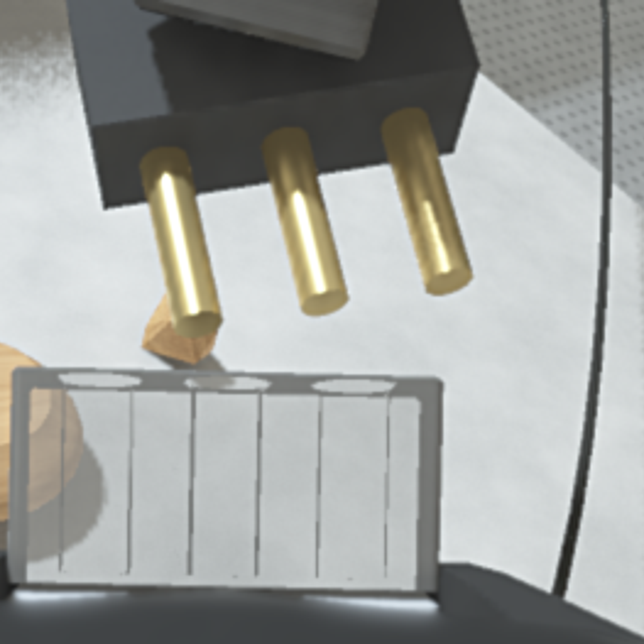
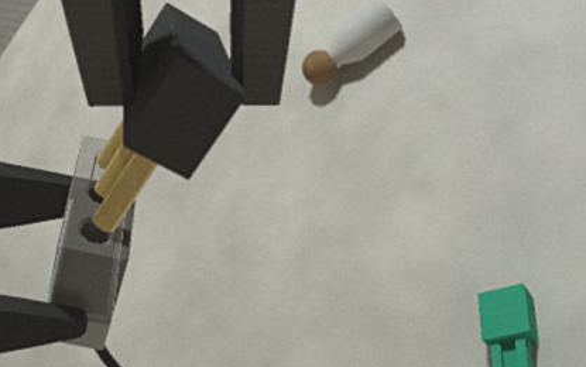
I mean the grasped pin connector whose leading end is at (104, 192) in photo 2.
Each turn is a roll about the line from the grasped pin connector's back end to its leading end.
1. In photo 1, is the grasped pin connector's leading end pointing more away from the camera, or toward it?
toward
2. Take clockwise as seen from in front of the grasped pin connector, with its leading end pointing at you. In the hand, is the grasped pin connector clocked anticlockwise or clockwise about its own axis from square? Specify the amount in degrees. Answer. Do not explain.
clockwise, 9°
